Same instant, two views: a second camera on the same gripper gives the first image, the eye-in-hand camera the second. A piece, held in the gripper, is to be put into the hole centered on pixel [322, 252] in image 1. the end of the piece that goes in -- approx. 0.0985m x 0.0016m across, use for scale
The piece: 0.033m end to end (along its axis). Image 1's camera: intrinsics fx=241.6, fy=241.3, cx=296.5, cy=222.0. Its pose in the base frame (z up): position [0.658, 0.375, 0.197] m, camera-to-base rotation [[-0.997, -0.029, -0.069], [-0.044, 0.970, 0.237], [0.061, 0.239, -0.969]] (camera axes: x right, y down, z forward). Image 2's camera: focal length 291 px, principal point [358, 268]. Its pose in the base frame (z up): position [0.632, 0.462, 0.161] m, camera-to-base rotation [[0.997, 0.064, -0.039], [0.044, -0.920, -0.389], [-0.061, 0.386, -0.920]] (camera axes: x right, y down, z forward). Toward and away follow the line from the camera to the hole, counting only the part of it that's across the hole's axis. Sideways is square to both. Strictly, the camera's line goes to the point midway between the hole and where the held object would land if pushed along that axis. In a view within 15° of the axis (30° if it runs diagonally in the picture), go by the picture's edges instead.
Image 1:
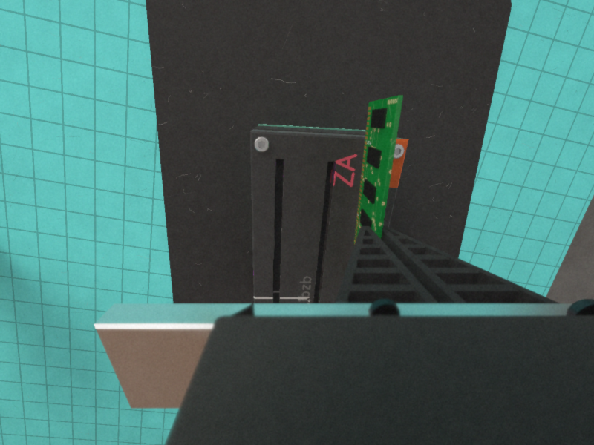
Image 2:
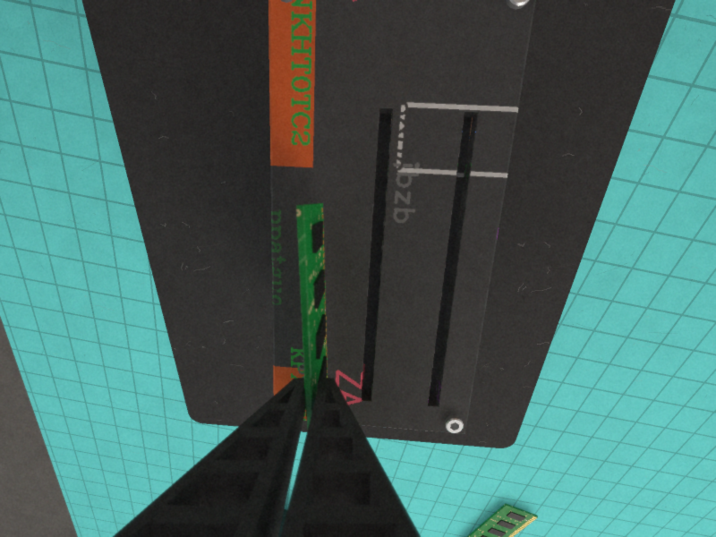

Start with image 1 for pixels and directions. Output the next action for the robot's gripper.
Tilt the piece's tail end 2.5 degrees right, pivoting on its leading end. Roll it 3.1 degrees clockwise, as seen from its tail end. Shift the piece 27.5 mm left and 16.0 mm away from the camera. Then slide it straight in.
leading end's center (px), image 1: [359, 209]
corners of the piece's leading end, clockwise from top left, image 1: [368, 108], [371, 108], [352, 284], [349, 284]
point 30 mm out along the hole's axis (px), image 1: [331, 286]
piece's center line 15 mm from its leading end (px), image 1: [366, 221]
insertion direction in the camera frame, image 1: [-0.05, -0.40, 0.91]
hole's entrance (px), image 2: [375, 271]
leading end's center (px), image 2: [324, 347]
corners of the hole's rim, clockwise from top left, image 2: [379, 109], [392, 110], [371, 399], [360, 399]
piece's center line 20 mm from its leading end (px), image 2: [316, 382]
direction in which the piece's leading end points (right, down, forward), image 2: [0.00, -0.23, 0.97]
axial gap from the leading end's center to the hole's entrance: 3.6 mm
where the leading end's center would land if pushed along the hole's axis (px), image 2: [326, 342]
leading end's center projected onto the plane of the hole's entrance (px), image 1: [357, 207]
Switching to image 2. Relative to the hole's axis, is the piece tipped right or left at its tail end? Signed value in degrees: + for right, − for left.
3.0
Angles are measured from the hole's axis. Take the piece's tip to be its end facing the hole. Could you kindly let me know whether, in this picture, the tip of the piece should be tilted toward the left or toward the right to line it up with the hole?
The tip should be tilted toward the right.
